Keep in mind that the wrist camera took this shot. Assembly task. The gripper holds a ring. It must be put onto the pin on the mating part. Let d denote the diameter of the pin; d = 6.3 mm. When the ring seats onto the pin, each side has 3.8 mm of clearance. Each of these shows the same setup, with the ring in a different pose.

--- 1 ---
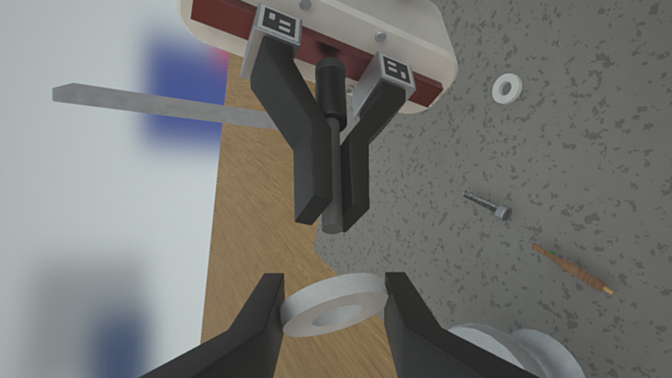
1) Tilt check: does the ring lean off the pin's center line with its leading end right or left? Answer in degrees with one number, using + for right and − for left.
-15
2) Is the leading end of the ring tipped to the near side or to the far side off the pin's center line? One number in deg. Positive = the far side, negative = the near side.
+1
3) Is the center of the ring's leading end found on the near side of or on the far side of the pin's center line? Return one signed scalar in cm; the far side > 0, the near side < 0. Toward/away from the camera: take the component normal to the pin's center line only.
+0.50
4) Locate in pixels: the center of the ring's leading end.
(332, 297)
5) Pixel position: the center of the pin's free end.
(332, 229)

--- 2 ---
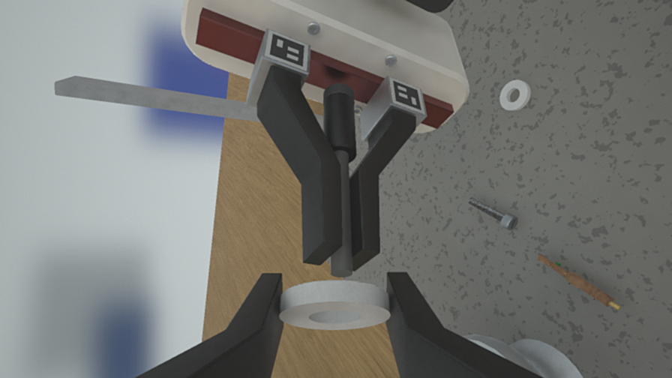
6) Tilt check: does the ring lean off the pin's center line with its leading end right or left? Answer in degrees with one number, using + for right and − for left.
0
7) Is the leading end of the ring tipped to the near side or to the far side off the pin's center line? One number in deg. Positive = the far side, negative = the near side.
0
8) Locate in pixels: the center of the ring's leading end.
(334, 297)
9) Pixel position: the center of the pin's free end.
(341, 273)

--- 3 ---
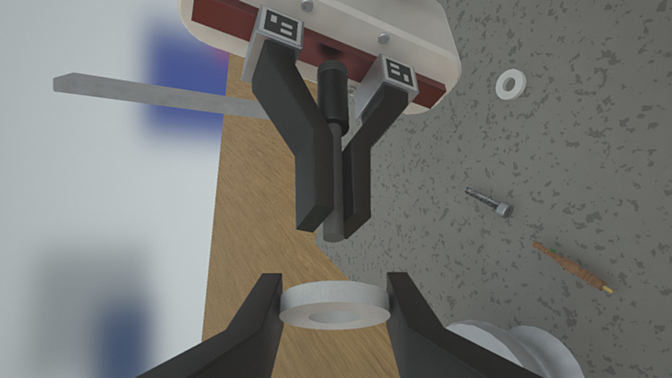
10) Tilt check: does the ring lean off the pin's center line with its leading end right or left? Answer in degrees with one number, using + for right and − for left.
0
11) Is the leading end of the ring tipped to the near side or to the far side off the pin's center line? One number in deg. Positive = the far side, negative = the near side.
0
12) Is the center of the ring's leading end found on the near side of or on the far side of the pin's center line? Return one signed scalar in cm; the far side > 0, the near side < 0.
+0.30
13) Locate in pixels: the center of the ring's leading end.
(334, 297)
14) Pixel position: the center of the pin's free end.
(333, 238)

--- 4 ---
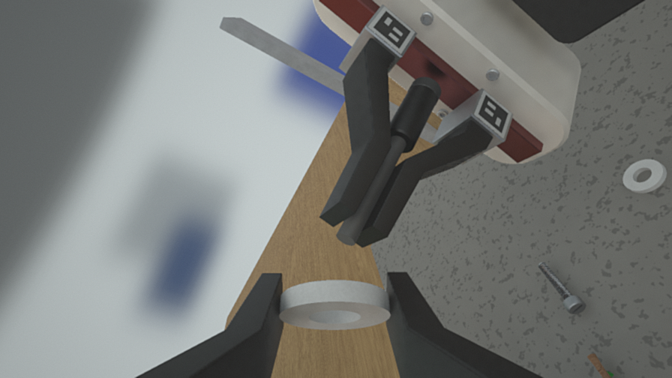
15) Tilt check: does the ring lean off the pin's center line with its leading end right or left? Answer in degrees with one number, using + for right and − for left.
-27
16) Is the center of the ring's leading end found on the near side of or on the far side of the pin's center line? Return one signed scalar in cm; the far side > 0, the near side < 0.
+0.04
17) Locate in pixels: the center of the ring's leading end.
(334, 297)
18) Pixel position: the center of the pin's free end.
(345, 239)

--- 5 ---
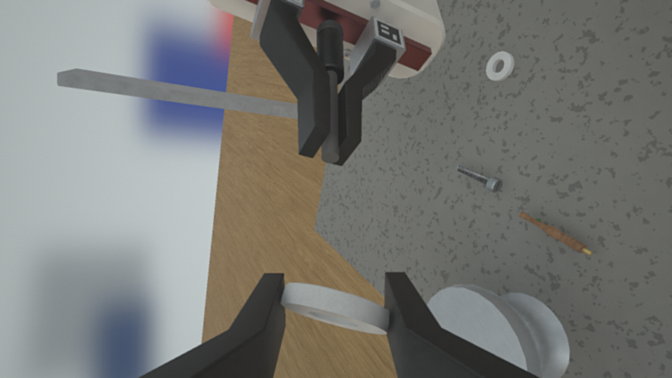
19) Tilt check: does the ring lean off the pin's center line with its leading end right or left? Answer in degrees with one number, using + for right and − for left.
+15
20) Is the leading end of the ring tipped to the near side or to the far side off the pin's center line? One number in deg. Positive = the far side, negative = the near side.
-8
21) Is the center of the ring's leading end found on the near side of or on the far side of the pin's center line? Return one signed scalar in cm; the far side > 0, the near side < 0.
+0.02
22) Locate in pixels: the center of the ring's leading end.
(337, 299)
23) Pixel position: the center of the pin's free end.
(330, 157)

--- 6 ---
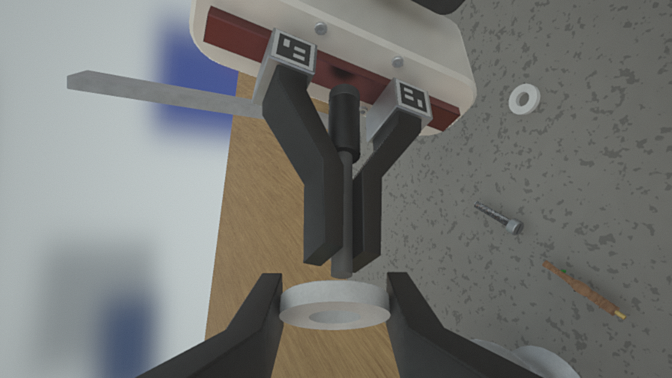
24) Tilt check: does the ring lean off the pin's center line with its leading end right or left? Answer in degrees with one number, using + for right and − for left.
-2
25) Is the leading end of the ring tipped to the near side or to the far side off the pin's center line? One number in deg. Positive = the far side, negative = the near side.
0
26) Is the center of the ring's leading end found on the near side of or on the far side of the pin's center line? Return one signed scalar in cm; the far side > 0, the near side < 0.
0.00
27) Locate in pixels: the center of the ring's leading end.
(334, 297)
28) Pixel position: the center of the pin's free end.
(341, 275)

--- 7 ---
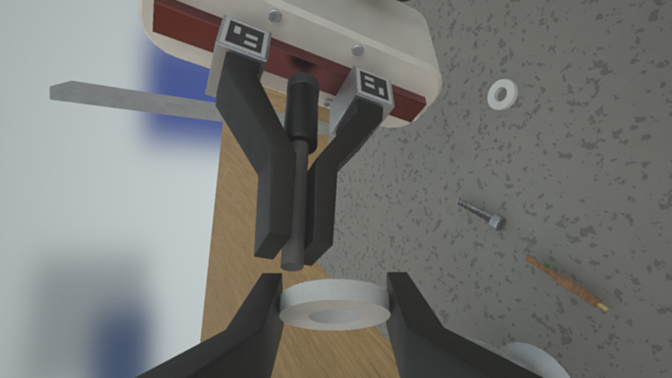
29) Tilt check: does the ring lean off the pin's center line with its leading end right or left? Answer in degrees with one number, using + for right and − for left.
0
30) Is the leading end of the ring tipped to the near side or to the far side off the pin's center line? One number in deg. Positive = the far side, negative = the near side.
0
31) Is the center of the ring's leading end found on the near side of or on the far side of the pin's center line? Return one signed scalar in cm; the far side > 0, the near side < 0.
+0.59
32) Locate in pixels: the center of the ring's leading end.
(334, 297)
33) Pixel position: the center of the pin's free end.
(291, 267)

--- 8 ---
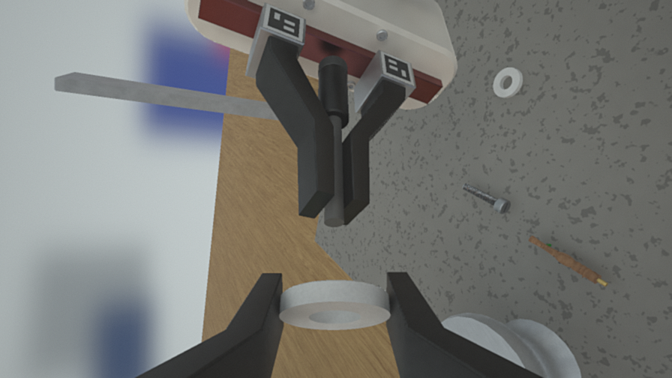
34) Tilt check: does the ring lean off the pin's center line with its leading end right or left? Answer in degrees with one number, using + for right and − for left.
0
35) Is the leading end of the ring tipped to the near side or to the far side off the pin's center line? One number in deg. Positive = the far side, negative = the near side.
0
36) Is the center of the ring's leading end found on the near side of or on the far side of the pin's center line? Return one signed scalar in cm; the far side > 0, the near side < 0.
0.00
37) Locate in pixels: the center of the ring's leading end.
(334, 297)
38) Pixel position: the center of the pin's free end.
(334, 222)
